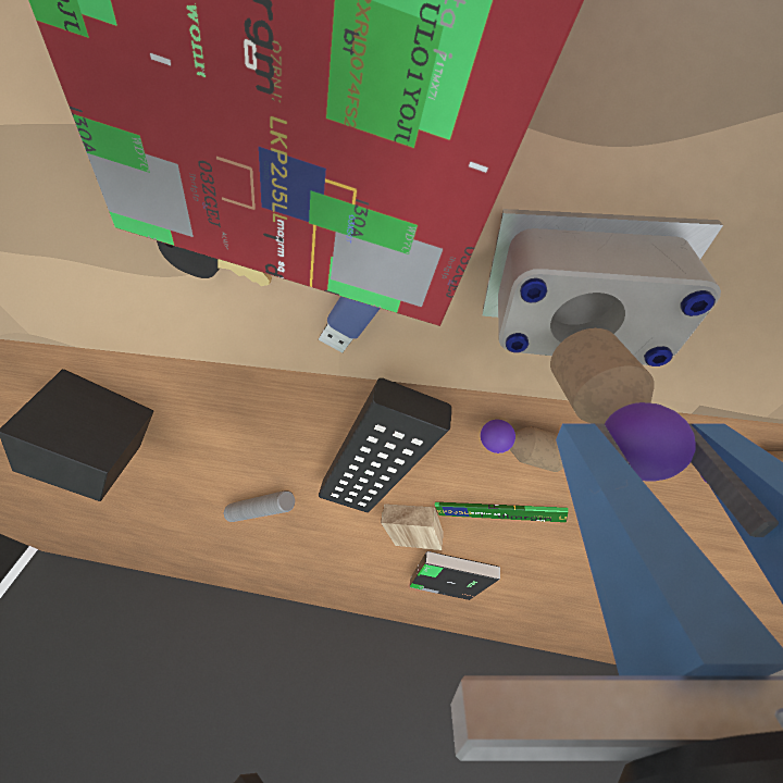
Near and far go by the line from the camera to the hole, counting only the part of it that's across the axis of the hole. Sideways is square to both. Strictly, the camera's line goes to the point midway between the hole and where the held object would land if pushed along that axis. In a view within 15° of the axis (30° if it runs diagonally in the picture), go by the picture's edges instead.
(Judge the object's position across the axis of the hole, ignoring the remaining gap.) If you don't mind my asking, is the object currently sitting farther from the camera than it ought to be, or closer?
farther

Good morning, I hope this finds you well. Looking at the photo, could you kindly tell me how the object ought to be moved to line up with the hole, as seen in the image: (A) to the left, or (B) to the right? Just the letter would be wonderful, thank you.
B

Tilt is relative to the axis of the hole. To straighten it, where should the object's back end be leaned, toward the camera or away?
It should be leaned away from the camera.

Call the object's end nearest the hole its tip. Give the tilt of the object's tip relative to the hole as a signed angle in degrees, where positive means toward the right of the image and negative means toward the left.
-14°

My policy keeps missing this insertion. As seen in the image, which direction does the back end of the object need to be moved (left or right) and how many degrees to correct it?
Left, 14 degrees
